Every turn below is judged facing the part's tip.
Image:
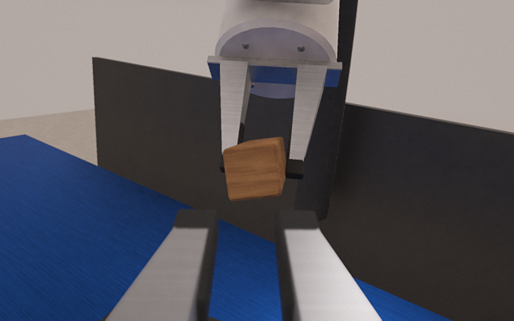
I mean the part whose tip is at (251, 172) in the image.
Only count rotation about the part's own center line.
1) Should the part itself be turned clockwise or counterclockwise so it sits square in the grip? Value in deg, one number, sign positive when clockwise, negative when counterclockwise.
+12
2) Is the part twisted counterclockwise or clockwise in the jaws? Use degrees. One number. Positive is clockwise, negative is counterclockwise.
-12
